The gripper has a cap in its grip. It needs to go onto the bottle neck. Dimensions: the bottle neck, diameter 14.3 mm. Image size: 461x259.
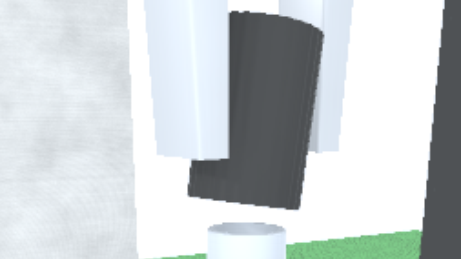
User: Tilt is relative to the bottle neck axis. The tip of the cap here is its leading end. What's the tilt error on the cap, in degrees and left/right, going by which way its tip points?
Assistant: 6° left
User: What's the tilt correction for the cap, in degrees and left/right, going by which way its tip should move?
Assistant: 6° right
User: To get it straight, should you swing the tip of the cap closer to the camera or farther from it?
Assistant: farther
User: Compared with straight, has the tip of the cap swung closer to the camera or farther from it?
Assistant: closer
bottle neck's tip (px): (246, 228)
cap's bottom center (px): (243, 203)
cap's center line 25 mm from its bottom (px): (261, 58)
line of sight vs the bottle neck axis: 80°
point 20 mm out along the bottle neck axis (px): (248, 110)
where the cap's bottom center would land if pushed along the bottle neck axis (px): (243, 224)
